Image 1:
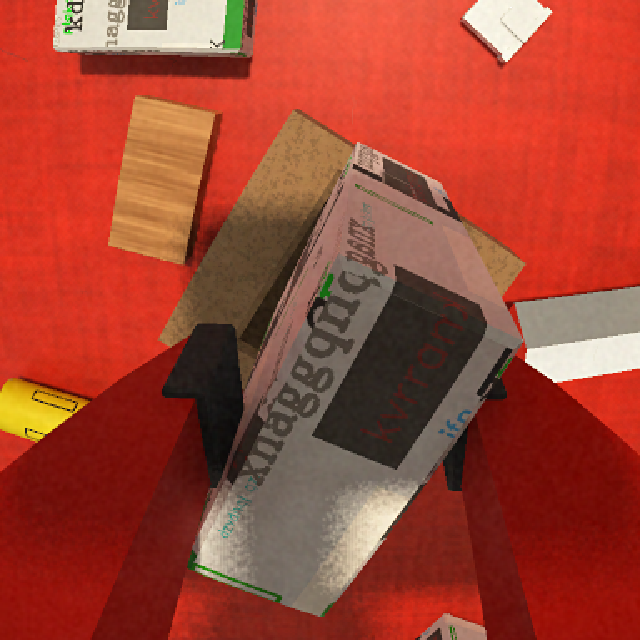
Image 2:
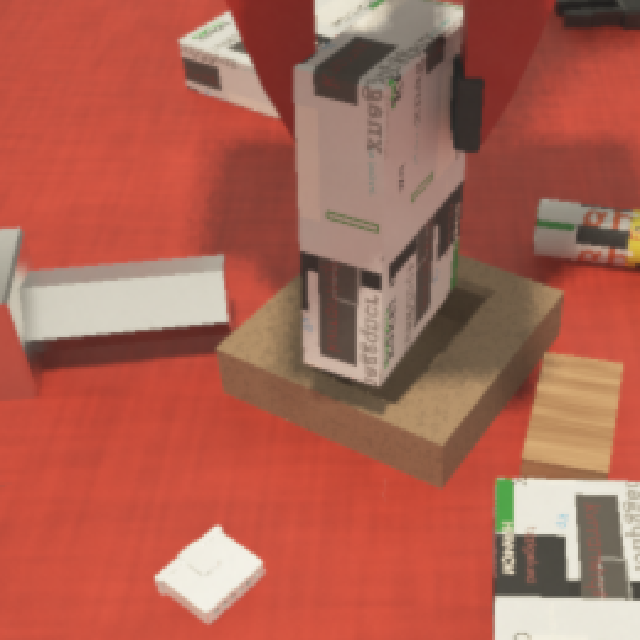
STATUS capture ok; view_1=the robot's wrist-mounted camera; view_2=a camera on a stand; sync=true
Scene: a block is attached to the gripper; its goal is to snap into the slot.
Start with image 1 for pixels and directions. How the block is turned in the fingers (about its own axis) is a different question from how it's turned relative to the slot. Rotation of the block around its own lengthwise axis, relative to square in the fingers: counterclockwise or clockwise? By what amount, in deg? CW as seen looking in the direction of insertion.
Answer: 26 degrees clockwise
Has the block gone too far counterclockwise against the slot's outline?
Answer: Yes
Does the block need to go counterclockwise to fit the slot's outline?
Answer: No
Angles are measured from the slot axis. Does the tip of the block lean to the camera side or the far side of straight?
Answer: It leans to the camera side, by 3°.
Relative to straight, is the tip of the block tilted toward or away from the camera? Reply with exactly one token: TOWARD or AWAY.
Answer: TOWARD
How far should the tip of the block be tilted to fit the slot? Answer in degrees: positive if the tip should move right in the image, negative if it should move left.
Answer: -3°
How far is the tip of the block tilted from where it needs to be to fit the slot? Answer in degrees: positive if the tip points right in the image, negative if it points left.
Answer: +3°
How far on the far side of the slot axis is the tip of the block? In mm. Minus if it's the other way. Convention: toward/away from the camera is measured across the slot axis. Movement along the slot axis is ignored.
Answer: -12
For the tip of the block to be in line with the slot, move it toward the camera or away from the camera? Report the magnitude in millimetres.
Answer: 12 mm away
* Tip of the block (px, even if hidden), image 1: (351, 255)
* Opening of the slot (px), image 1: (324, 287)
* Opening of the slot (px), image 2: (408, 328)
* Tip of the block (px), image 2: (384, 324)
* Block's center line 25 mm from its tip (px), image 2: (386, 244)
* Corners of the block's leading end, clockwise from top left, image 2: (390, 270), (451, 288), (377, 386), (309, 364)
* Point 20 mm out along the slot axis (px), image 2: (407, 272)
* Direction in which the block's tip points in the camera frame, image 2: [-0.08, 0.78, 0.62]
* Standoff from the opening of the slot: 12 mm
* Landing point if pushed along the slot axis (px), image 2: (385, 358)
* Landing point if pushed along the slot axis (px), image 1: (350, 242)
